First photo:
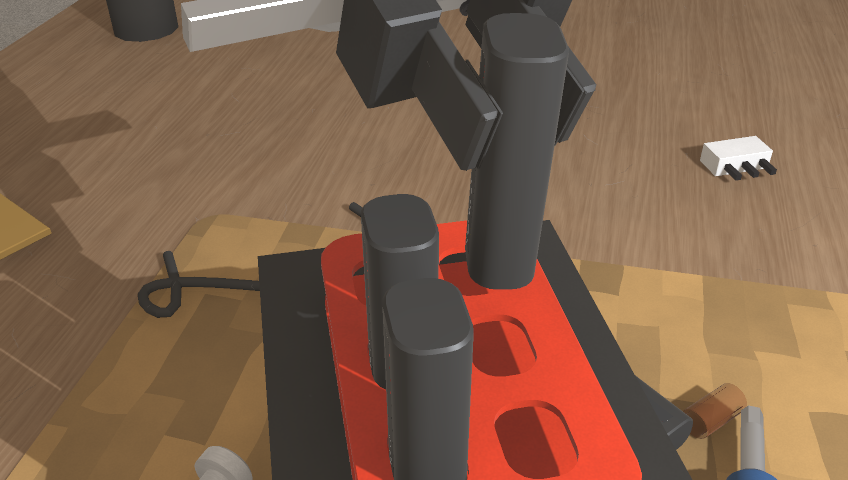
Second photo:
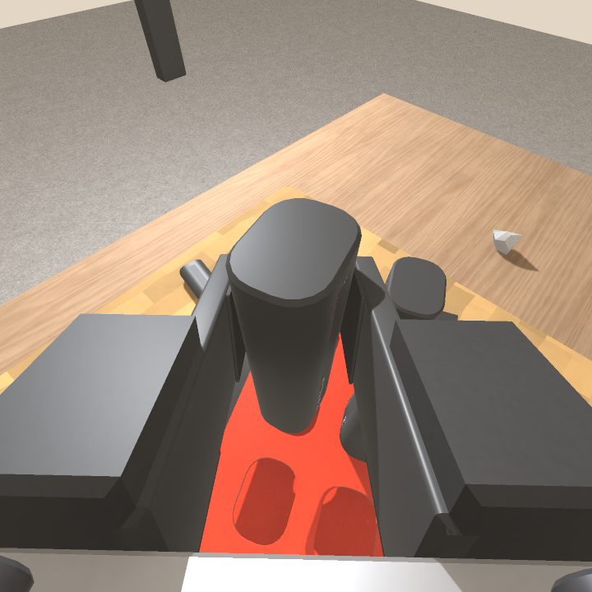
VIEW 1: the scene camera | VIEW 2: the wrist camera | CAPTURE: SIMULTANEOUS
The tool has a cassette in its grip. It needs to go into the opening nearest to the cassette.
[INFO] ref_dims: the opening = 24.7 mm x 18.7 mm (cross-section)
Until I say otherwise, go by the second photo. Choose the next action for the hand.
Swing the cassette's tail end 3° towards the camera, pivoting on its bottom. Roll it 9° counterclockwise, as seen from its tail end. Shift the cassette 0.13 cm right and 0.52 cm away from the camera. Then guide it straight in.
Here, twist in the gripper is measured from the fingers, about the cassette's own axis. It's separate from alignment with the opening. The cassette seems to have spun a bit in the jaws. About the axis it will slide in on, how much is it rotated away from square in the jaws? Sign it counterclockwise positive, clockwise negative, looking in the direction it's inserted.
-26°
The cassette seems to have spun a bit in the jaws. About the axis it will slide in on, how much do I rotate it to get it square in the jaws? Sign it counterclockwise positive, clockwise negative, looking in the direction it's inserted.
26°
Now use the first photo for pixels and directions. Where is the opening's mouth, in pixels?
[499, 344]
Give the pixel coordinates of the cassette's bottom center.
[498, 261]
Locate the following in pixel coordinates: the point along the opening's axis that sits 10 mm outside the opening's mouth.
[501, 318]
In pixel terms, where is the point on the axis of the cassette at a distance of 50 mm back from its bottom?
[517, 100]
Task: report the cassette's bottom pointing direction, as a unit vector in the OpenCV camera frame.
[-0.03, 0.77, 0.63]
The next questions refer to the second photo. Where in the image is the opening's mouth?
[297, 402]
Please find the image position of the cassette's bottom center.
[294, 394]
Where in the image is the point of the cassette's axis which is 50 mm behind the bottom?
[295, 303]
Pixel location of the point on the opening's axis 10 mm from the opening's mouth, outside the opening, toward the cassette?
[297, 394]
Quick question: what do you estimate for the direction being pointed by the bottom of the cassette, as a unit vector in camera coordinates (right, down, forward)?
[0.00, 0.62, 0.79]
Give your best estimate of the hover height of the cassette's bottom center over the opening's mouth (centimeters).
2.62 cm
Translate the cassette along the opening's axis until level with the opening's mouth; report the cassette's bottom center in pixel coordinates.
[292, 415]
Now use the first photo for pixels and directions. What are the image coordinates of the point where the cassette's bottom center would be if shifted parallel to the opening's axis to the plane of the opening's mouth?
[494, 331]
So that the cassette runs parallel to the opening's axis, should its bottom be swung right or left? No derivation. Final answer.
Right
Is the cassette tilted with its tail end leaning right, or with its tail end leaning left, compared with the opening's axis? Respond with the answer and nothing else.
Right
